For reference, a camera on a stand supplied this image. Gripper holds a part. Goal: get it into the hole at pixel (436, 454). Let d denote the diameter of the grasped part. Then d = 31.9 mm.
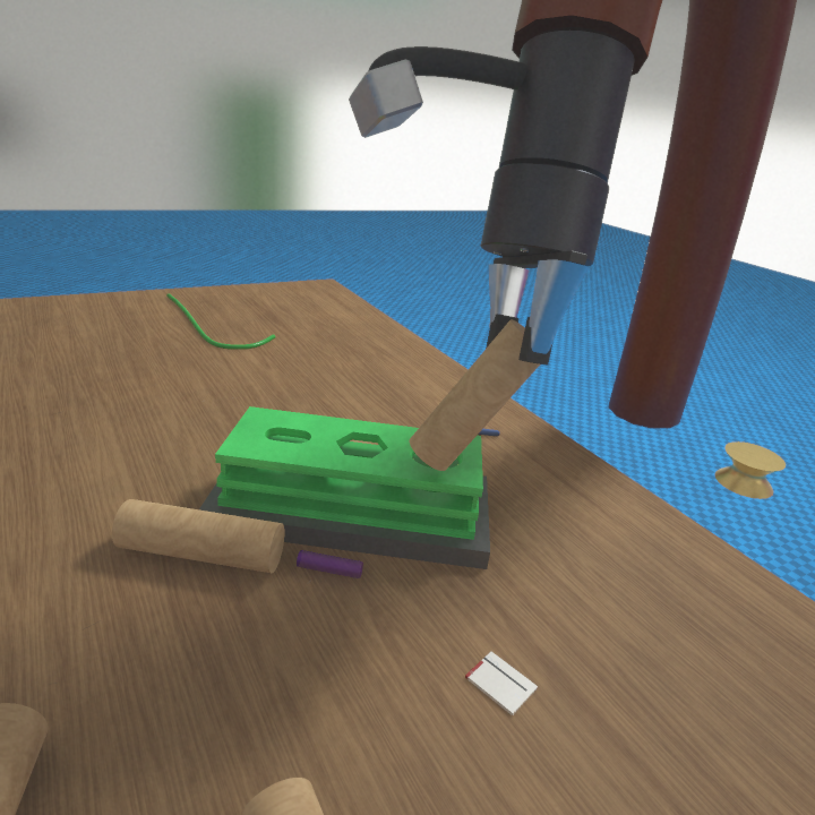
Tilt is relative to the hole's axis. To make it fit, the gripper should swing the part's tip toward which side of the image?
Right
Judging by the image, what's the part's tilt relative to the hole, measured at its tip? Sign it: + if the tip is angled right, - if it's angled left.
-31°
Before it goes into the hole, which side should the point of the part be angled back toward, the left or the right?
It should be angled back toward the right.
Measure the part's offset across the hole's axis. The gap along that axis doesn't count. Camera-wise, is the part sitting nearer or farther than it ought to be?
nearer
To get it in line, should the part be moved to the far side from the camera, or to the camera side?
To the far side from the camera, 24.8 mm.
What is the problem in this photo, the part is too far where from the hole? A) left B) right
A
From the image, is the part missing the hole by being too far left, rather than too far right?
Yes
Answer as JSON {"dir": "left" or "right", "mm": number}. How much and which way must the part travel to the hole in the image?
{"dir": "right", "mm": 5.6}
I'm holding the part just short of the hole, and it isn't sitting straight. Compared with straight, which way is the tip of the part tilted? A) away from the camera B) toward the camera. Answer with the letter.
B
